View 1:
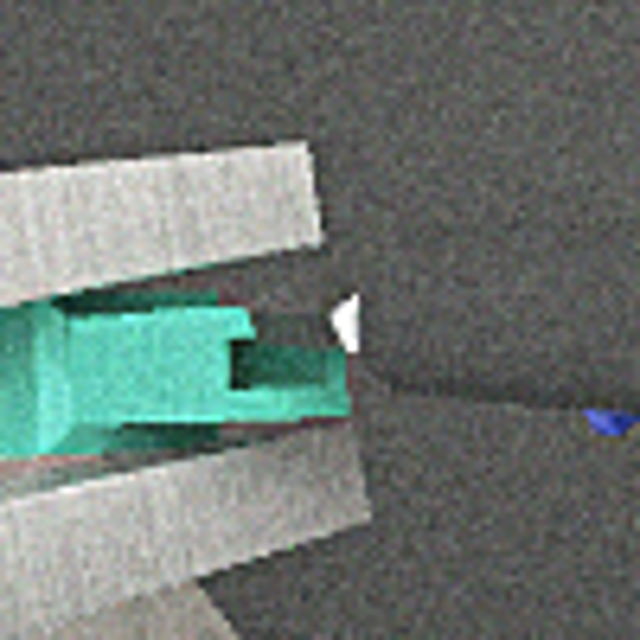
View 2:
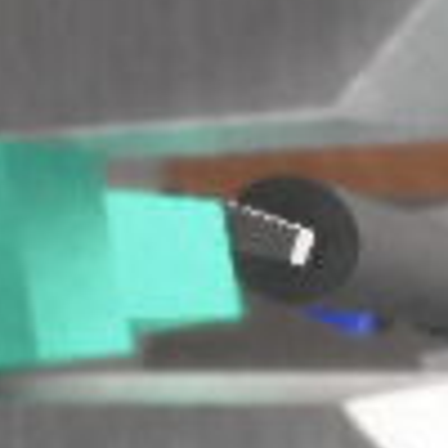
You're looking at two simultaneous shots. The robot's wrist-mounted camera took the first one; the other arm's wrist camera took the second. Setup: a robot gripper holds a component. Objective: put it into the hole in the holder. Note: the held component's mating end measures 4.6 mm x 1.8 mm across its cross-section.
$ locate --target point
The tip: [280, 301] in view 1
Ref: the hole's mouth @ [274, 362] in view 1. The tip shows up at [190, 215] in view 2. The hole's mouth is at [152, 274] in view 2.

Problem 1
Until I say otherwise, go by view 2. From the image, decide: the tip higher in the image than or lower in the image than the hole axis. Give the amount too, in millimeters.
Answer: higher, 3.0 mm

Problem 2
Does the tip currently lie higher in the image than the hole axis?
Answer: yes

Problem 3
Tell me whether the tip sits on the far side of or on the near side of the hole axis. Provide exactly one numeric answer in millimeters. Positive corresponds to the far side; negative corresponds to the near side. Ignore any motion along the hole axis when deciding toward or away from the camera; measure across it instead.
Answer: -0.6

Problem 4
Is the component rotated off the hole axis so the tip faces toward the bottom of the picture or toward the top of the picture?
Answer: up

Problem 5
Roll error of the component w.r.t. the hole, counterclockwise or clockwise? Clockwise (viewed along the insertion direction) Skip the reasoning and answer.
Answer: counterclockwise

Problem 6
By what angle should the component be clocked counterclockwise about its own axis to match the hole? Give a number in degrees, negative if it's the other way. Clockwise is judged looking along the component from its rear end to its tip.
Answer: -30

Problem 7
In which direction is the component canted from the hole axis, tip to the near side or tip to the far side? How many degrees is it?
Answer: far side, 1°

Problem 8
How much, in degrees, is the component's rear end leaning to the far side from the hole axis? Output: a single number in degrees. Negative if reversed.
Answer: -1
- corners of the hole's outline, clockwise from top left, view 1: [227, 337], [320, 335], [321, 386], [228, 389]
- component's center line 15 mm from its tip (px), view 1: [443, 308]
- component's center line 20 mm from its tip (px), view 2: [322, 247]
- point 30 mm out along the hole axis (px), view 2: [342, 277]
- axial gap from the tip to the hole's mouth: 3.1 mm
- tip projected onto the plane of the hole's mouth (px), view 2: [166, 213]
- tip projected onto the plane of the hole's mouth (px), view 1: [250, 304]
